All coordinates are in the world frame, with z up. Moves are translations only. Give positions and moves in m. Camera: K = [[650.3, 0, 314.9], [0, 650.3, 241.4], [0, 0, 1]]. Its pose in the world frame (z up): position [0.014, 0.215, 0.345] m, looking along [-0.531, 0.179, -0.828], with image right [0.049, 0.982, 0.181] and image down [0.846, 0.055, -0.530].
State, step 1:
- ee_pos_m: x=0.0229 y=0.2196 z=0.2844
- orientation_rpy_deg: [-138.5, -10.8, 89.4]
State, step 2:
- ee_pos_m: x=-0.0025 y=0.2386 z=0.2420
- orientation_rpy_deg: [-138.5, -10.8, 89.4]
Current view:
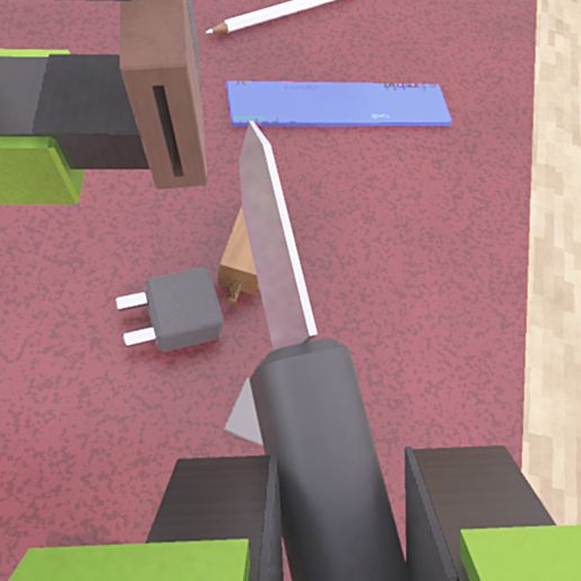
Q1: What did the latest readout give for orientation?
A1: [-138.5, -10.8, 89.4]
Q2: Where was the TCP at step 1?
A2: x=0.0229 y=0.2196 z=0.2844
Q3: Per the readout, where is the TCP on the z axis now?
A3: 0.2420
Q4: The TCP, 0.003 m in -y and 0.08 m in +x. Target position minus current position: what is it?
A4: x=0.0800 y=-0.0030 z=0.0000
